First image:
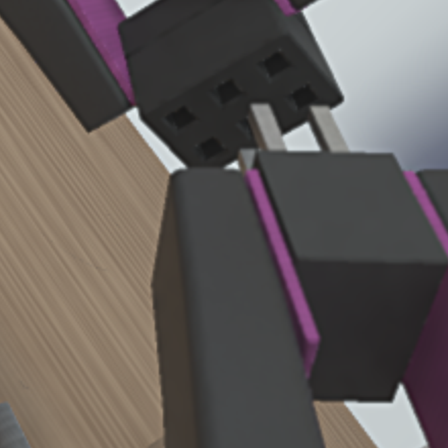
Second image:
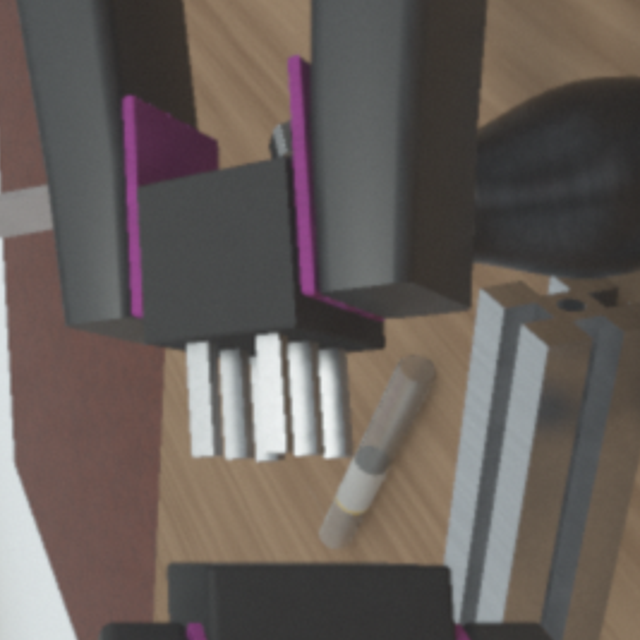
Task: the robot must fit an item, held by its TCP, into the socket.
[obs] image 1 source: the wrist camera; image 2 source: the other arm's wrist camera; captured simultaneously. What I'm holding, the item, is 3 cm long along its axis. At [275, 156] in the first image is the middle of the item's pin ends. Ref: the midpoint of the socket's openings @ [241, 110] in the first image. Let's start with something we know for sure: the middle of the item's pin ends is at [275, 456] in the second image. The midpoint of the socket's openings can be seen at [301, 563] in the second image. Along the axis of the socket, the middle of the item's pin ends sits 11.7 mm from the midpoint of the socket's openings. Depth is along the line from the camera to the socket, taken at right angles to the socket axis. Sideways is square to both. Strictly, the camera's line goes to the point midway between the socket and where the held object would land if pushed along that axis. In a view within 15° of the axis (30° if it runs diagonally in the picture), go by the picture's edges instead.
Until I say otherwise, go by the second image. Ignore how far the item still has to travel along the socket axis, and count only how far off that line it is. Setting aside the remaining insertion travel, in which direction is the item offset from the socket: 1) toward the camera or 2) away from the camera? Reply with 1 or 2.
1
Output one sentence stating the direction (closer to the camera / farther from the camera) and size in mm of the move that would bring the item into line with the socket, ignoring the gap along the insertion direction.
Move it 0.9 mm farther from the camera.
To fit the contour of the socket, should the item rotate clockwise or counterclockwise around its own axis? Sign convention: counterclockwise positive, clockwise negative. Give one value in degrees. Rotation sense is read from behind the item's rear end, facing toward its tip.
-48
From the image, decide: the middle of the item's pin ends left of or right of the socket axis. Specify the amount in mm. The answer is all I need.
2.1 mm left
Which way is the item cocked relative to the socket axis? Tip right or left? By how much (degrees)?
1° right
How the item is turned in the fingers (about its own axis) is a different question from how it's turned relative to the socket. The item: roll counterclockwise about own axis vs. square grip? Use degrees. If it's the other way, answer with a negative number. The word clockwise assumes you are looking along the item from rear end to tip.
-2
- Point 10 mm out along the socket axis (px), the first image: [258, 157]
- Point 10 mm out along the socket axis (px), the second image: [296, 471]
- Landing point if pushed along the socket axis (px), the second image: [280, 563]
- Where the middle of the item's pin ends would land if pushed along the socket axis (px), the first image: [254, 101]
